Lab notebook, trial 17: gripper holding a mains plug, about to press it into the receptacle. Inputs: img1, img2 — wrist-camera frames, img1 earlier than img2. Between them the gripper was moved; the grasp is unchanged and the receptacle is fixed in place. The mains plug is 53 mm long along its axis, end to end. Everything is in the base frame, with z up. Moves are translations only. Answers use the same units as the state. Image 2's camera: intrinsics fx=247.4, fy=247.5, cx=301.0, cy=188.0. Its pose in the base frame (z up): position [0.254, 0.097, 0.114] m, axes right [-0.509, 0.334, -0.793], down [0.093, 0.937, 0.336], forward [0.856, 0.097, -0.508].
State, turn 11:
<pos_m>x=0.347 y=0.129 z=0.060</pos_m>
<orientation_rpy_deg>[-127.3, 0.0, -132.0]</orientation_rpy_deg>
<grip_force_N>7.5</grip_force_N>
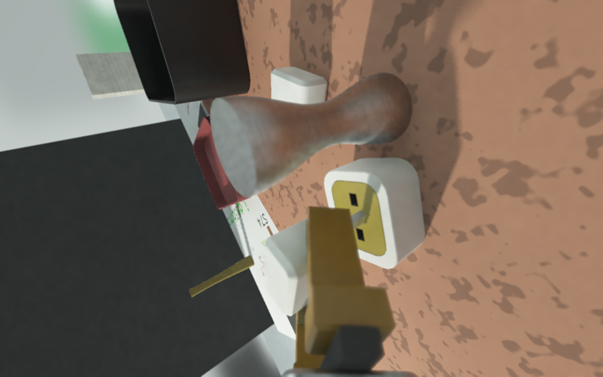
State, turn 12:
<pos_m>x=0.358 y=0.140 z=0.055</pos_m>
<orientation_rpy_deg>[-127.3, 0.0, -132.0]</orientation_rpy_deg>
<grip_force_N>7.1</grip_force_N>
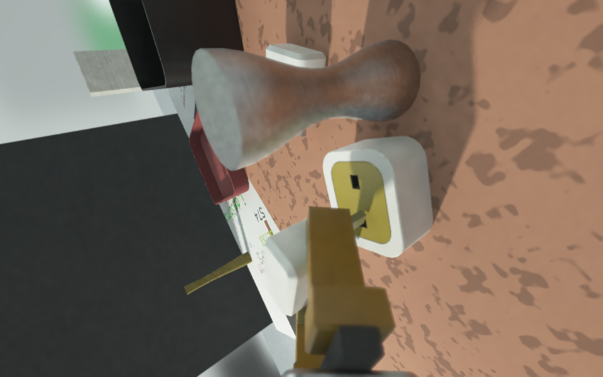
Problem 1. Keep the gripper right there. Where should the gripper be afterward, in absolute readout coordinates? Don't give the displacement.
x=0.358 y=0.140 z=0.055
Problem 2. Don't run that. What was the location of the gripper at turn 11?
x=0.347 y=0.129 z=0.060
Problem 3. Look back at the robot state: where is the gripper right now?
x=0.358 y=0.140 z=0.055
